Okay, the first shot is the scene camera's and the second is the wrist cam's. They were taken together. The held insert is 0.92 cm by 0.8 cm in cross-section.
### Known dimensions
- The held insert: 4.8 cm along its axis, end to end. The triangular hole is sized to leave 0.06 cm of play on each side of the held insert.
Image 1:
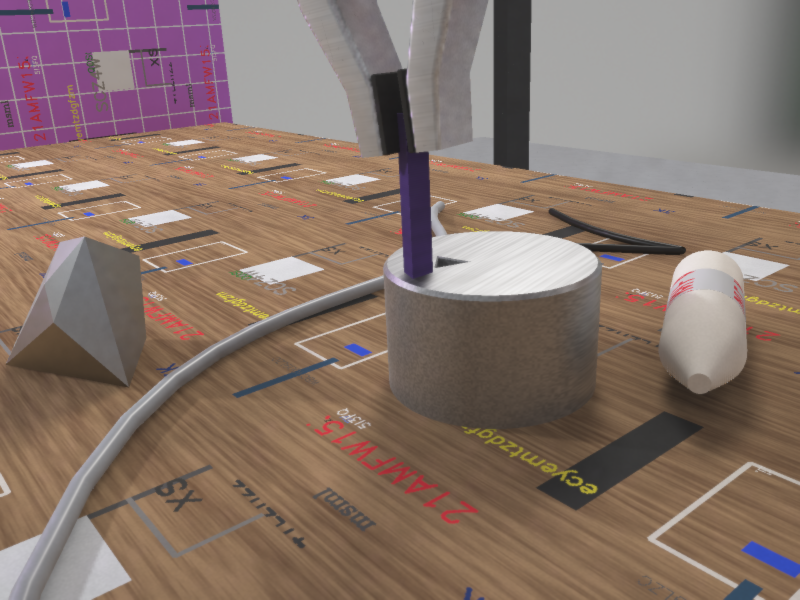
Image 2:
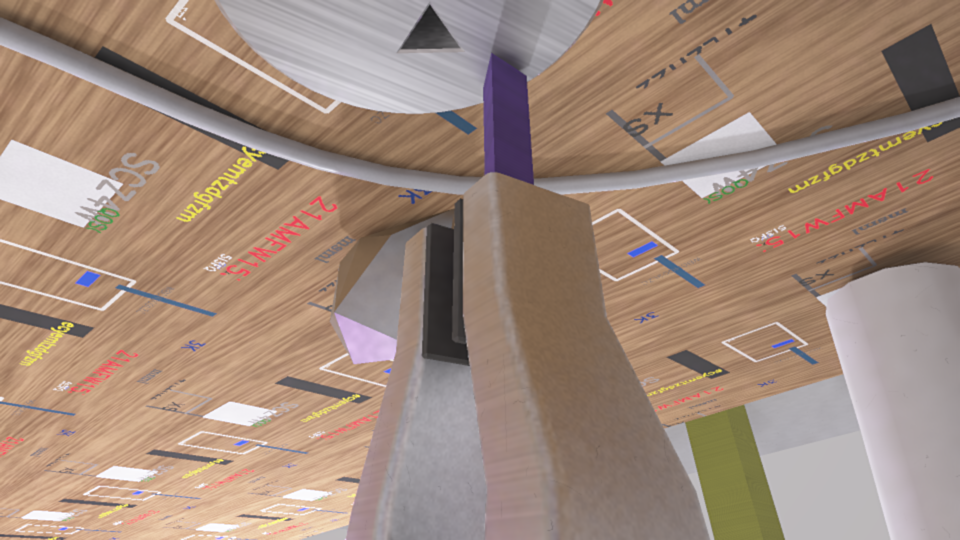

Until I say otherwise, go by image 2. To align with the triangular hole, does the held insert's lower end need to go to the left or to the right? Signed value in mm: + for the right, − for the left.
-12.4

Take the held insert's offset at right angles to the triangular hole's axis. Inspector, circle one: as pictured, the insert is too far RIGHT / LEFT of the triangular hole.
Right
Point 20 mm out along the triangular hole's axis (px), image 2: [436, 117]
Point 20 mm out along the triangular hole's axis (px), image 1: [446, 200]
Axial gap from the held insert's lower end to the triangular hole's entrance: 0.4 mm
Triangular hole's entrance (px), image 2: [430, 36]

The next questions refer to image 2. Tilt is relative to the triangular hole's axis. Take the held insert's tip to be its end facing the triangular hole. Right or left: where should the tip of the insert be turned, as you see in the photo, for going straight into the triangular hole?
left

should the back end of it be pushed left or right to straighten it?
right
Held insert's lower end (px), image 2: [500, 72]
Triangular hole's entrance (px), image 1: [447, 261]
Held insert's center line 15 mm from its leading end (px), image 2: [502, 130]
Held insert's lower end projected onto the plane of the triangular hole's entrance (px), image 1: [416, 275]
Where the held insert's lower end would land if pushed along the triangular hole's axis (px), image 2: [500, 71]

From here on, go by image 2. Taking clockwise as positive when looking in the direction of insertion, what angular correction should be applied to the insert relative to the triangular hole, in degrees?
23°

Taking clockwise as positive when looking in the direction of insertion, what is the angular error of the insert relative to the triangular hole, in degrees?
-23°

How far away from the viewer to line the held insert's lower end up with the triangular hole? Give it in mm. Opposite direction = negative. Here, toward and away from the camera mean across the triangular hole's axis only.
-10.2

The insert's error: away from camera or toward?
Away from the camera.
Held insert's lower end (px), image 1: [416, 274]
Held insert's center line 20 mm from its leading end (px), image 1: [413, 209]

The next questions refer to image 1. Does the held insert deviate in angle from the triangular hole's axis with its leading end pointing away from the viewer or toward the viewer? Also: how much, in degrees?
4° toward

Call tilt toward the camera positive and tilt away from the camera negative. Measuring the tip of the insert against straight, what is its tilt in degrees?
+4°
